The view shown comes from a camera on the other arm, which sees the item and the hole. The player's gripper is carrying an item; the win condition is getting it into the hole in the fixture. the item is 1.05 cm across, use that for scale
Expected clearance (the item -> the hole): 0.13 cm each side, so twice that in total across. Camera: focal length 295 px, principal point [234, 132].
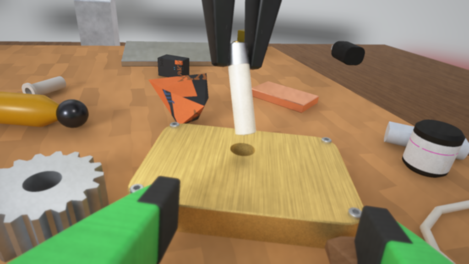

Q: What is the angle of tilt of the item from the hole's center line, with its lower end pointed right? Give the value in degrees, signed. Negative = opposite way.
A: 12
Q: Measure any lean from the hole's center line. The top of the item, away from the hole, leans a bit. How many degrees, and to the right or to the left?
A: 12° to the left
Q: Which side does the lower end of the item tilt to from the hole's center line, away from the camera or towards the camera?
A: towards
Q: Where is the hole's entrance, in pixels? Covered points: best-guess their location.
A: [242, 149]
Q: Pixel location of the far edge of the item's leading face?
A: [246, 132]
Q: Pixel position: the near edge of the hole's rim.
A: [241, 156]
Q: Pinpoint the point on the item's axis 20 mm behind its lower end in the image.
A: [241, 93]
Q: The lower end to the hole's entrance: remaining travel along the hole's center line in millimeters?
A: 9.2 mm
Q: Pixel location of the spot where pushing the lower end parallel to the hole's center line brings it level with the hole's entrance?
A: [244, 149]
